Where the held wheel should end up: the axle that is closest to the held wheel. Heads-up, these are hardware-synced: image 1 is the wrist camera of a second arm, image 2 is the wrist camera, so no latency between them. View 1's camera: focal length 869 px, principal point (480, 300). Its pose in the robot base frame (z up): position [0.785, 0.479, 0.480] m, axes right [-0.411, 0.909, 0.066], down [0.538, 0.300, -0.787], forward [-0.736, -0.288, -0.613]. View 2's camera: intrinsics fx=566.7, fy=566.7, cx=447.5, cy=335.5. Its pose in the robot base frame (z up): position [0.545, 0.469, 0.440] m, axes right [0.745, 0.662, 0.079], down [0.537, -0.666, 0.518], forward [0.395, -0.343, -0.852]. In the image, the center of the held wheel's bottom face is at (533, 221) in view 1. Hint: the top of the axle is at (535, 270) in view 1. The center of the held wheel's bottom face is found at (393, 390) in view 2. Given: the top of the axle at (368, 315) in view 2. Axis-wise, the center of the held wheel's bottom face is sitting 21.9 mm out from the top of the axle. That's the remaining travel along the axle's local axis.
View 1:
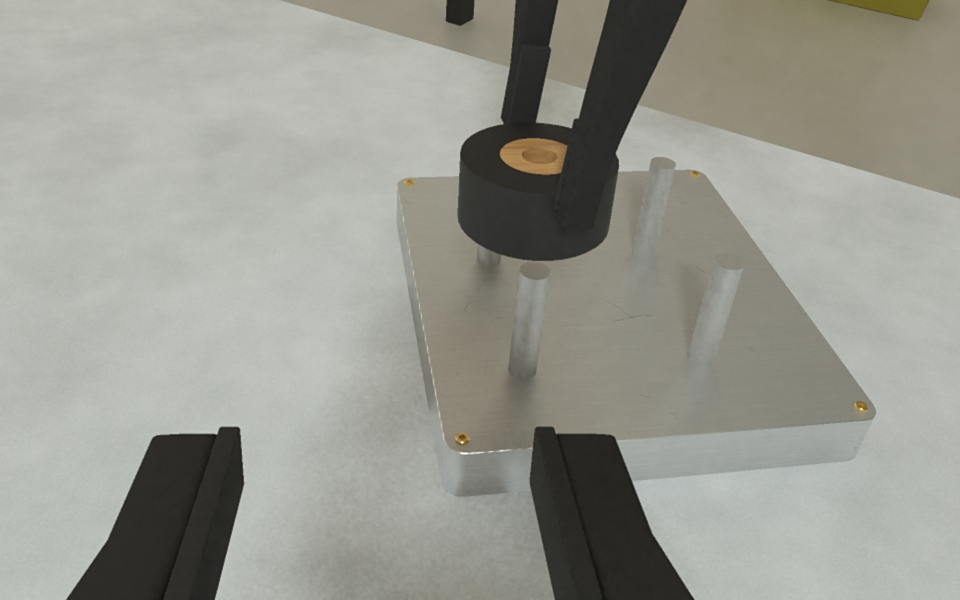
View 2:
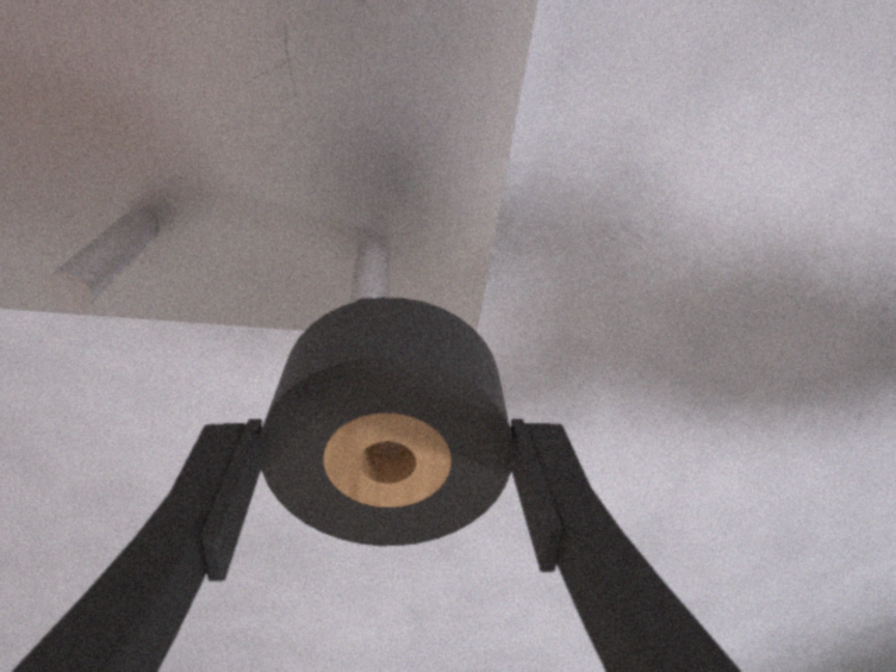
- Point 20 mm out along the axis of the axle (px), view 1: (542, 214)
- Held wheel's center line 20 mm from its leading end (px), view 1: (539, 156)
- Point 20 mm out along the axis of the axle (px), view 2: (364, 365)
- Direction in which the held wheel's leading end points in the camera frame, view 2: [-0.04, -0.52, 0.85]
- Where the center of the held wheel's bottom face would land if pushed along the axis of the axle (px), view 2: (393, 333)
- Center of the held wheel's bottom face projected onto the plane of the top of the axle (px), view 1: (525, 283)
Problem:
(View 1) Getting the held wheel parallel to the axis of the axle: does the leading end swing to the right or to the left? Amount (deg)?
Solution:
Left, 1°
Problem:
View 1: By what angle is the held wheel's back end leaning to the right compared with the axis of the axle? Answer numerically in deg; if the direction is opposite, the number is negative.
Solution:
-1
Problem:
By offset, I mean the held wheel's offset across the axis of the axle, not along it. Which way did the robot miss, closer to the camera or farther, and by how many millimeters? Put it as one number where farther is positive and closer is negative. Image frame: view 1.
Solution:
-7 mm
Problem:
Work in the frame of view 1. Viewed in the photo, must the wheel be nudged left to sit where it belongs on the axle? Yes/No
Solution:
No
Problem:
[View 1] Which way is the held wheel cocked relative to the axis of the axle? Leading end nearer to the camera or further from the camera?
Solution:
Nearer
